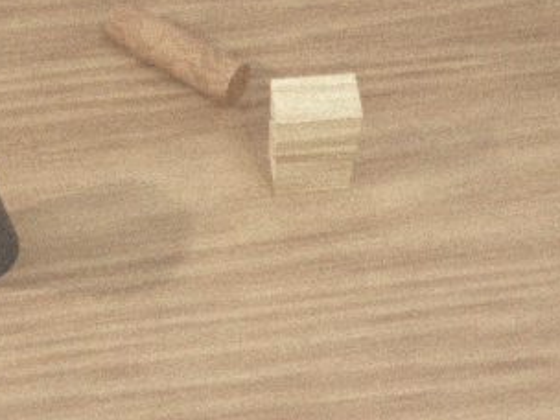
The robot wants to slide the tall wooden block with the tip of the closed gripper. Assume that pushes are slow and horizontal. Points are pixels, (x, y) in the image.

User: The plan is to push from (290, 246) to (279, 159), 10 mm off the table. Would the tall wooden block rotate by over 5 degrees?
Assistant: Yes.
